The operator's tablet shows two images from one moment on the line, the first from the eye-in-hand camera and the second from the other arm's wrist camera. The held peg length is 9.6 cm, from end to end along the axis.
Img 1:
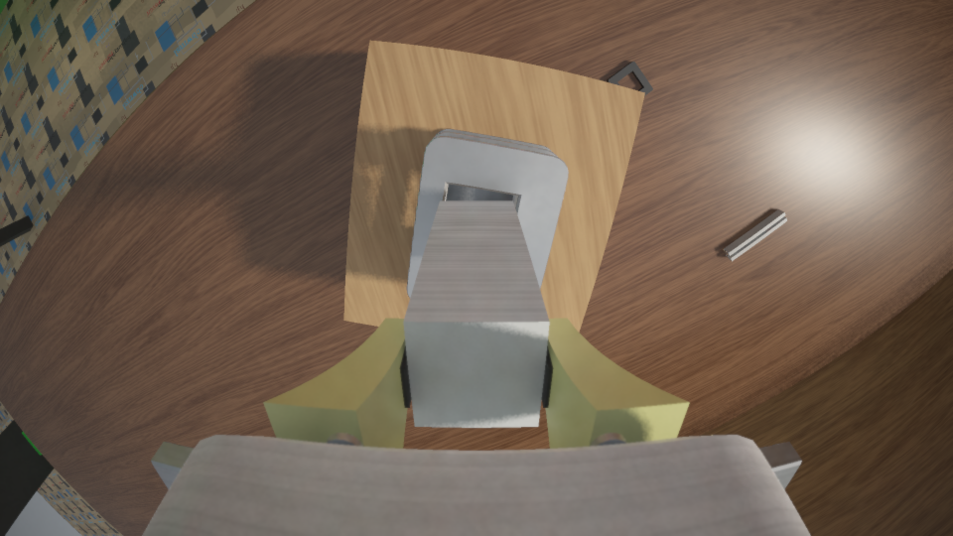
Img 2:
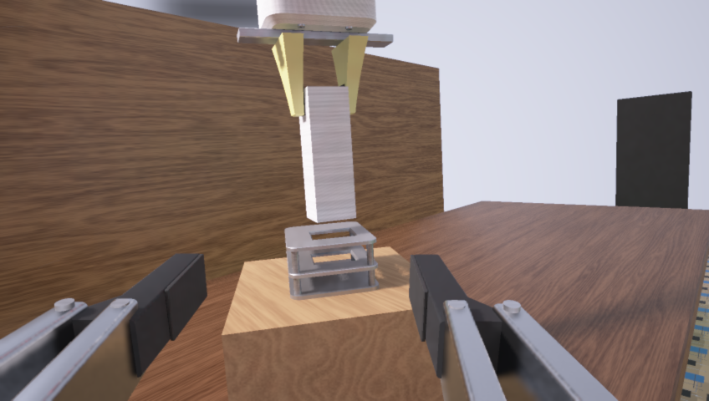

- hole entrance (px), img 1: (476, 224)
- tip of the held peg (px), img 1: (476, 235)
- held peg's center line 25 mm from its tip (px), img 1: (476, 258)
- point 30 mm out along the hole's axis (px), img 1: (477, 248)
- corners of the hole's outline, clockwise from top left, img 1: (447, 184), (518, 196), (504, 262), (436, 251)
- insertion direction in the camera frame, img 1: [0.00, -0.40, 0.92]
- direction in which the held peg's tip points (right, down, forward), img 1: [0.00, -0.40, 0.92]
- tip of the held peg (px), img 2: (331, 217)
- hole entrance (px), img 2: (332, 233)
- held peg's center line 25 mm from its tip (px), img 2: (328, 185)
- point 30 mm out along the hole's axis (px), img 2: (329, 194)
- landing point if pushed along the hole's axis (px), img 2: (332, 233)
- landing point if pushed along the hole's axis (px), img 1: (476, 226)

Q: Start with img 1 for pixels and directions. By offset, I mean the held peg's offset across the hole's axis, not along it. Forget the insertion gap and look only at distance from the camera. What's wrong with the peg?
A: Too far from the camera.

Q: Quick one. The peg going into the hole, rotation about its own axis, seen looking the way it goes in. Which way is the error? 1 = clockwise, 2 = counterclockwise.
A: 2

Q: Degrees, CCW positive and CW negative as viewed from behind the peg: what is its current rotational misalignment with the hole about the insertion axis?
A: 10°

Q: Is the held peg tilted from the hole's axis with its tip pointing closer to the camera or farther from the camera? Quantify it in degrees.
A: 0 degrees

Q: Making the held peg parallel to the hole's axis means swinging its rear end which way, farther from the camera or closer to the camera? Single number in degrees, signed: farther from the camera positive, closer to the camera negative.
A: 0

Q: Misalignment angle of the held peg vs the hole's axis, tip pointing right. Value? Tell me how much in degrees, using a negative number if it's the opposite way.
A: 0

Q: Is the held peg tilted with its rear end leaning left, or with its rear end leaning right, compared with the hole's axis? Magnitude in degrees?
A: 0 degrees
